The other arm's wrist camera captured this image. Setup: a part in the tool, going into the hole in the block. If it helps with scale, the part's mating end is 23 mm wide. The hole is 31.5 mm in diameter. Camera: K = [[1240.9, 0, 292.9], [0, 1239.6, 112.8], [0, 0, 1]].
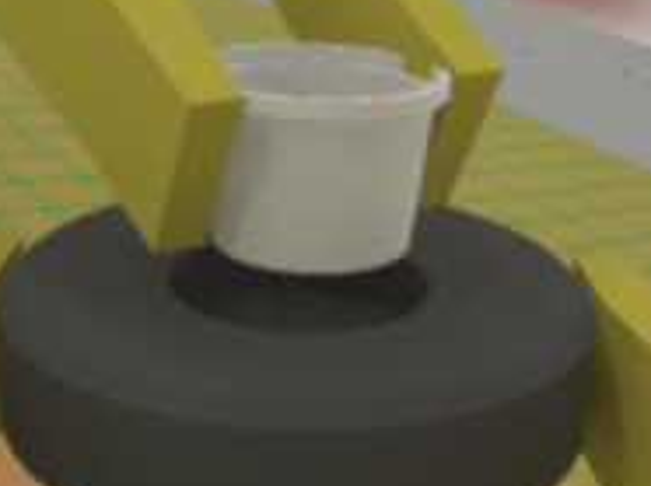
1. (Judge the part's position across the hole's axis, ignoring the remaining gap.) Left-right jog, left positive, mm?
1.2 mm
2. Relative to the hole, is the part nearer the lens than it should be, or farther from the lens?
Nearer
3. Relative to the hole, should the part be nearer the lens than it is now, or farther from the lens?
Farther
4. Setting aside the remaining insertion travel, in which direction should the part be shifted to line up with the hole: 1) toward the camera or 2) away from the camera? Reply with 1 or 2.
2
